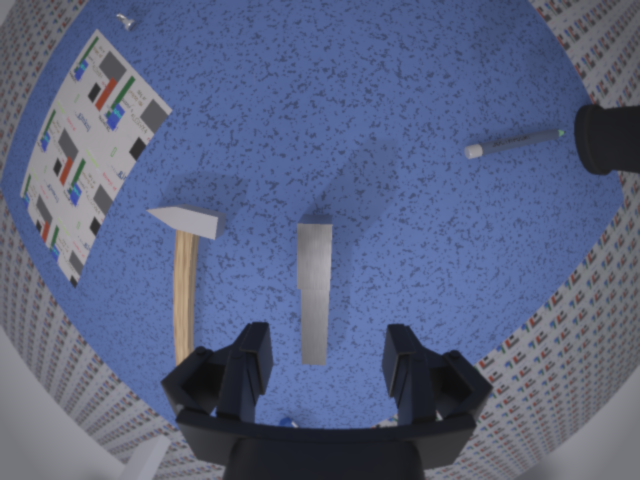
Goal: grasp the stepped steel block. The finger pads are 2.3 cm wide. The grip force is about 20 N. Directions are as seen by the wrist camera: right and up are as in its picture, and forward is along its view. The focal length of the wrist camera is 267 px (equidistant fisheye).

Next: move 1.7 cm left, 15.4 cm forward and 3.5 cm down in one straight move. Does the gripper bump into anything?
Yes

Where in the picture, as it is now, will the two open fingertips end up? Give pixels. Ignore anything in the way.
(282, 320) and (332, 321)

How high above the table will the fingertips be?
-1.1 cm
